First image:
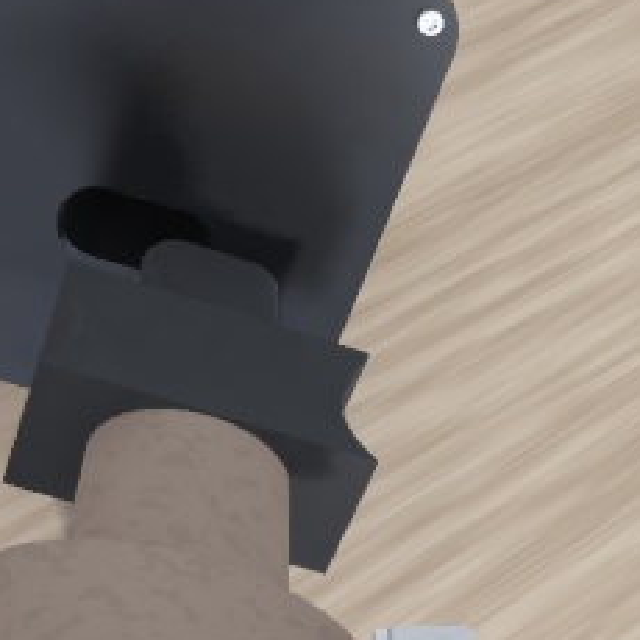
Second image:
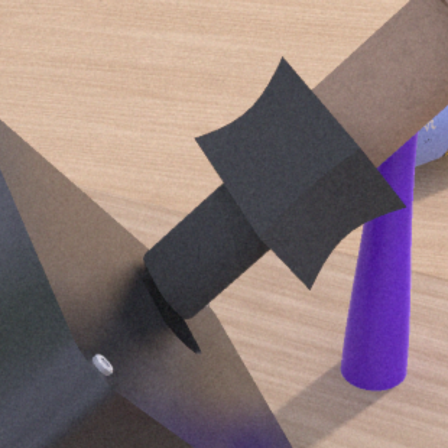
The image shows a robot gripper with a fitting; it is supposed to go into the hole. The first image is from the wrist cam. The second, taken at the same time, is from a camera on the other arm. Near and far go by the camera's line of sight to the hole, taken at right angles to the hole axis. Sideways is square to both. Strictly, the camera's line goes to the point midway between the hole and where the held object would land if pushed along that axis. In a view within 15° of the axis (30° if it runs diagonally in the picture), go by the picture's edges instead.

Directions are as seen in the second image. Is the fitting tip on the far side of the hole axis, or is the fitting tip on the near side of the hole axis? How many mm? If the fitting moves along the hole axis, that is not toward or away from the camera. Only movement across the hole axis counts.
13.3 mm to the far side

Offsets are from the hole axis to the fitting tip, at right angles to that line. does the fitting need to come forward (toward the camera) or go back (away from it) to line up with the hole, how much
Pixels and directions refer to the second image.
forward, 13.3 mm

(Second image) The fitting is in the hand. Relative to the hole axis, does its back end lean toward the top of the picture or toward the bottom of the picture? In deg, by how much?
1.0° down

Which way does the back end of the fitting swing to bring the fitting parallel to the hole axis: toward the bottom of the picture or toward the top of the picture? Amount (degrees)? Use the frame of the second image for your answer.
1.0° up

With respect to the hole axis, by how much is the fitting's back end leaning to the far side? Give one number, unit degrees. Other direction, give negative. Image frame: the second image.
0.7

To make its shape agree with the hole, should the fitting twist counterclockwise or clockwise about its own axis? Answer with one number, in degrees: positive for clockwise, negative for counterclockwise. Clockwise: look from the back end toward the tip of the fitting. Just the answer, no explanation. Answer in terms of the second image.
-1.2
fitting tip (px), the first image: x=210, y=279
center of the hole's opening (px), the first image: x=136, y=236
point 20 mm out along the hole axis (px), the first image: x=124, y=291
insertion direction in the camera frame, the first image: [0.02, -0.52, 0.86]
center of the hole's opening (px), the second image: x=171, y=315
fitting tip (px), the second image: x=165, y=288
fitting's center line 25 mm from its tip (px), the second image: x=242, y=219
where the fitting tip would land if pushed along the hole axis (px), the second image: x=163, y=290
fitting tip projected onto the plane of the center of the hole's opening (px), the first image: x=210, y=277

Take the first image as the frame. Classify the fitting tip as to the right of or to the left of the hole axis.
right

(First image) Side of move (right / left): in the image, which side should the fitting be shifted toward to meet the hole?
Left

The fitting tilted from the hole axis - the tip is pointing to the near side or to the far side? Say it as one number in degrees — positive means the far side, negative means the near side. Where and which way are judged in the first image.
-1.2

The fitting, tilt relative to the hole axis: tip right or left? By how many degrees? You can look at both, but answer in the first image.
0.2° right
